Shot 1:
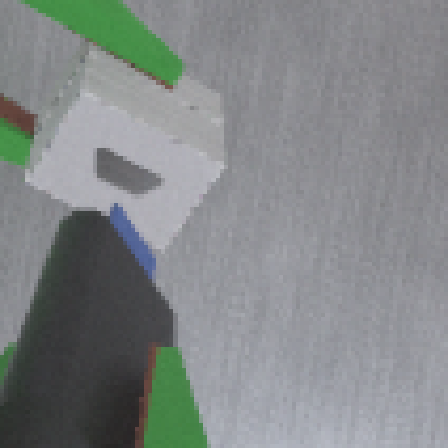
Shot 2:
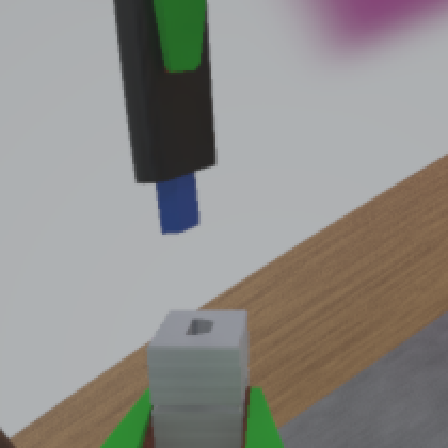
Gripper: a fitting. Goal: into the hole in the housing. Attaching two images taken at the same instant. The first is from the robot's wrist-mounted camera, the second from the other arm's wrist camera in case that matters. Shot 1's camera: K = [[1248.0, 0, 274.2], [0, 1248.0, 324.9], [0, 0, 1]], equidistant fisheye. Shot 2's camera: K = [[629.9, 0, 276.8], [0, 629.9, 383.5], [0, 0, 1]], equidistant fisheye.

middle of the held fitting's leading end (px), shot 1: (126, 237)
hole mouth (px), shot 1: (123, 174)
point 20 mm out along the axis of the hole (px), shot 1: (118, 252)
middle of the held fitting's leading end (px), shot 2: (183, 228)
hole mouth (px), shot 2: (200, 326)
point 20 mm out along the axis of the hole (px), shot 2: (197, 227)
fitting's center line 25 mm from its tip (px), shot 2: (170, 98)
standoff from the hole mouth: 20.0 mm
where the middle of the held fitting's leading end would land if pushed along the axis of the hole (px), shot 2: (187, 327)
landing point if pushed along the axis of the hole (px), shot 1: (131, 159)
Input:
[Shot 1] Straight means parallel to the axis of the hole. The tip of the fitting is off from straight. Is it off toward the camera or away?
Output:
away
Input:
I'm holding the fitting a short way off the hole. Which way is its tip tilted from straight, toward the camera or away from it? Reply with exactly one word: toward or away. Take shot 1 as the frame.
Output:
away
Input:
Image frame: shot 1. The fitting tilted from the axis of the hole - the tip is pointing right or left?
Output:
right
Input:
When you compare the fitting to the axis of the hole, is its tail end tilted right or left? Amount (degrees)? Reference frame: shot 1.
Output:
left, 4°
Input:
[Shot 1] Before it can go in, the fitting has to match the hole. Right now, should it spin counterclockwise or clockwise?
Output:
counterclockwise
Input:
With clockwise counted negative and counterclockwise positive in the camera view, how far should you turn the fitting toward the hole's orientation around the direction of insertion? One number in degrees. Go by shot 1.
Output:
+27°
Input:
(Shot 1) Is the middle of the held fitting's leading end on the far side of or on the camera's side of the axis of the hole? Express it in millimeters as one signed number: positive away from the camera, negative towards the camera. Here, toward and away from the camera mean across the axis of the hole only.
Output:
-2.5
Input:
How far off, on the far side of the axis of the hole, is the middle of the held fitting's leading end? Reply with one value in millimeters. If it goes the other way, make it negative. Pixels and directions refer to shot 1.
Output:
-2.5
